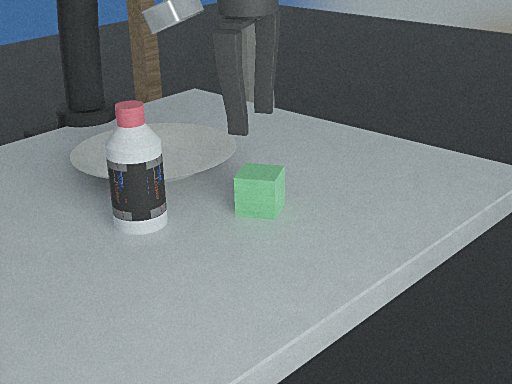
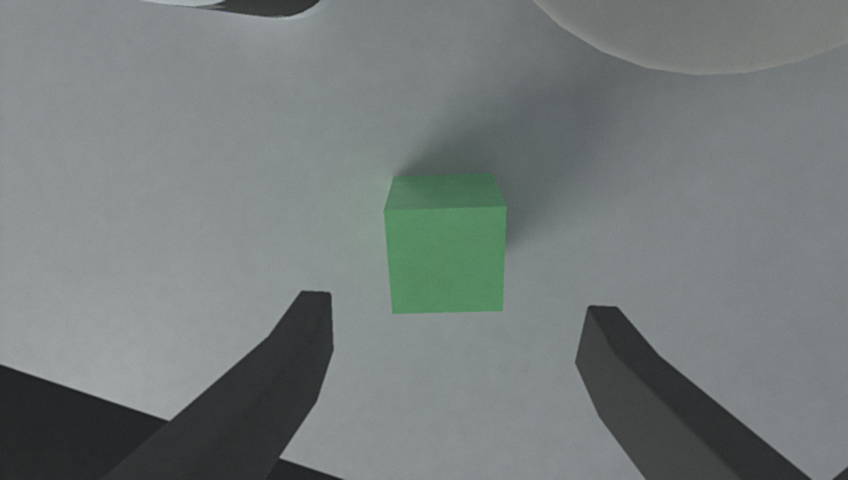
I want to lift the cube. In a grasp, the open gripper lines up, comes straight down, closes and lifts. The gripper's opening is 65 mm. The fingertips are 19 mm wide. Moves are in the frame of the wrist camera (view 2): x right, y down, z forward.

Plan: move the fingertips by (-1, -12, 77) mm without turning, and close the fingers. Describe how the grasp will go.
It's held firmly, and lifts cleanly.

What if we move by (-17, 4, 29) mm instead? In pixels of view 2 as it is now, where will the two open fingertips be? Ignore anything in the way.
(297, 319) and (496, 329)

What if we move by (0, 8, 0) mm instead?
(332, 353) and (580, 366)

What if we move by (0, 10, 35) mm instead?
(354, 332) and (545, 342)

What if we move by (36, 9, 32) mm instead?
(461, 332) and (657, 343)

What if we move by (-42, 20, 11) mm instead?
(191, 388) and (419, 399)

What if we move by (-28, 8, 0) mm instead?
(224, 355) and (472, 367)

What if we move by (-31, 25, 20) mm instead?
(243, 392) and (456, 402)

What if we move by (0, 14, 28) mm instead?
(350, 350) and (550, 360)
